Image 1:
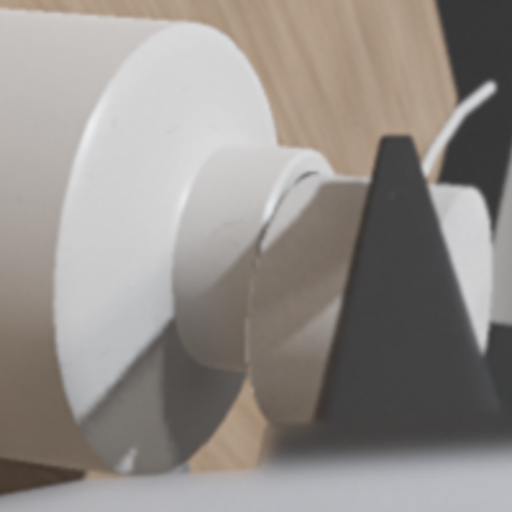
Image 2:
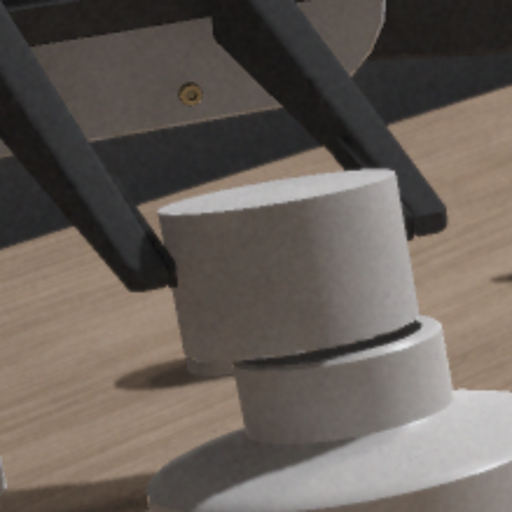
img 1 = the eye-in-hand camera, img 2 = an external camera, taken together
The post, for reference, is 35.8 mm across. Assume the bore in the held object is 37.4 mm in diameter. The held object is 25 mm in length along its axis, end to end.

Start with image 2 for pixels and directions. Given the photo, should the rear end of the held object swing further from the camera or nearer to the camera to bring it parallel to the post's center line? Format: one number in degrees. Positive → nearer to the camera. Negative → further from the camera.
2
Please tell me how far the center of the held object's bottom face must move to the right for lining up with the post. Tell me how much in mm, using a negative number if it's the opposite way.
6
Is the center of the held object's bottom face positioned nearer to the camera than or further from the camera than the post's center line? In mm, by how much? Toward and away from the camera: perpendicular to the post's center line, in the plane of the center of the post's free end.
3 mm further
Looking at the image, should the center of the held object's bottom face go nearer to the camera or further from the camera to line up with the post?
nearer
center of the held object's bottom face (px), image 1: (305, 302)
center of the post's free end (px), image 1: (305, 263)
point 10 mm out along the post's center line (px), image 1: (366, 270)
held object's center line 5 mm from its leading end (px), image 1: (335, 305)
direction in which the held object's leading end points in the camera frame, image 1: [-0.97, -0.10, 0.21]
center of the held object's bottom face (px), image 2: (302, 335)
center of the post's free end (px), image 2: (336, 339)
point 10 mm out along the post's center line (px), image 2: (326, 281)
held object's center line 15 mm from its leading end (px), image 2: (287, 248)
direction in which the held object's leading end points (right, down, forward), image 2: [0.15, 0.97, 0.19]
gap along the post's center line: 1 mm
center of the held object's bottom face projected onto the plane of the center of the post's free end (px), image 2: (303, 342)
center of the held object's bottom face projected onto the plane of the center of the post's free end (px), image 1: (297, 301)
